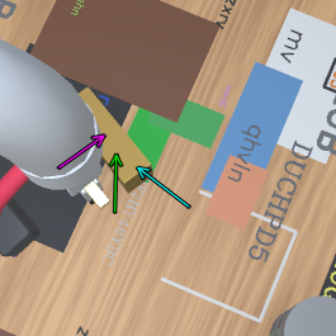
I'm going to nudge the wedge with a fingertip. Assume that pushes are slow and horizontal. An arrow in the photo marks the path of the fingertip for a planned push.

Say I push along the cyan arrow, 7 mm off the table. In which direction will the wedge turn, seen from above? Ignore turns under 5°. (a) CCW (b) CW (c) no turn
c
